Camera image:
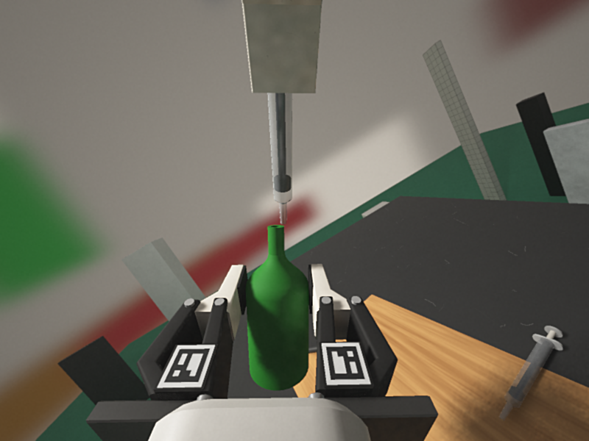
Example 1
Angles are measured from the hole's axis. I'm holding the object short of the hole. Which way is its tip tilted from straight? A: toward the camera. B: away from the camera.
B
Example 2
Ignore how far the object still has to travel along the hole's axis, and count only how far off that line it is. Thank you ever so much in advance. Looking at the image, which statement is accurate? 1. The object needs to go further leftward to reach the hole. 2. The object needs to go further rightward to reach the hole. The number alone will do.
1
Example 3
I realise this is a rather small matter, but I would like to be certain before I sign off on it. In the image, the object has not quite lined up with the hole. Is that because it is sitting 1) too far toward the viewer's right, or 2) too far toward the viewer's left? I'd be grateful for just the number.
1
